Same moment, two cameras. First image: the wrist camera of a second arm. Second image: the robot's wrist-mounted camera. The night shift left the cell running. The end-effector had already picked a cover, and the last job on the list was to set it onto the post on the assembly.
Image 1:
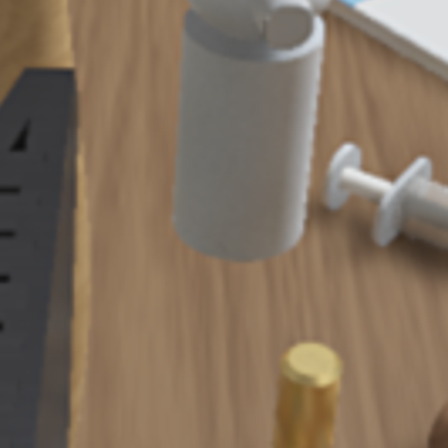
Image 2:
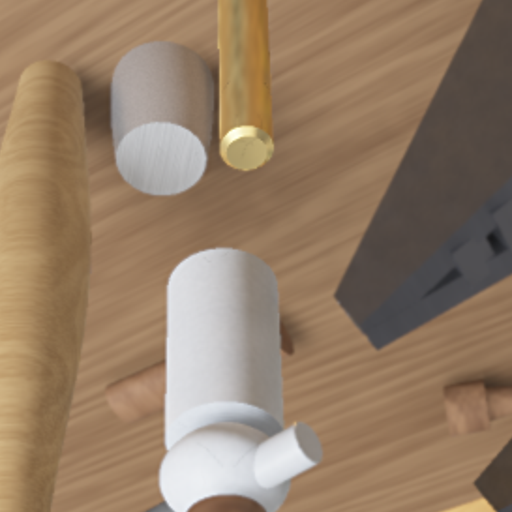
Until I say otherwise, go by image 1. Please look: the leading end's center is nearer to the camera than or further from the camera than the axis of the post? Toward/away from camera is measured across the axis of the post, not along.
Further
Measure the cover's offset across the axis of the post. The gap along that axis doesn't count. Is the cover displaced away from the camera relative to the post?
Yes
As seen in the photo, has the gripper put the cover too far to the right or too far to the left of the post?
It has put it too far to the left.
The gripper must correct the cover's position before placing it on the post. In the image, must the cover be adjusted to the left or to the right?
To the right
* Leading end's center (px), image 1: (237, 223)
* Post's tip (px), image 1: (312, 359)
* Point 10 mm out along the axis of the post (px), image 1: (321, 285)
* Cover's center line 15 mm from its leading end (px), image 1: (247, 104)
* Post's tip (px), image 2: (246, 153)
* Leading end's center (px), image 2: (222, 287)
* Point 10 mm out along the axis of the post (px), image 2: (248, 210)
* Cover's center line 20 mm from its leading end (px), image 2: (224, 412)
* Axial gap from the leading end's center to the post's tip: 11.0 mm
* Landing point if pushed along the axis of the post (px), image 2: (222, 226)
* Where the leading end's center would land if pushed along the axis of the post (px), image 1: (231, 304)
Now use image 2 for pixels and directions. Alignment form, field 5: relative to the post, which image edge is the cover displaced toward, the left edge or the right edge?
Left edge
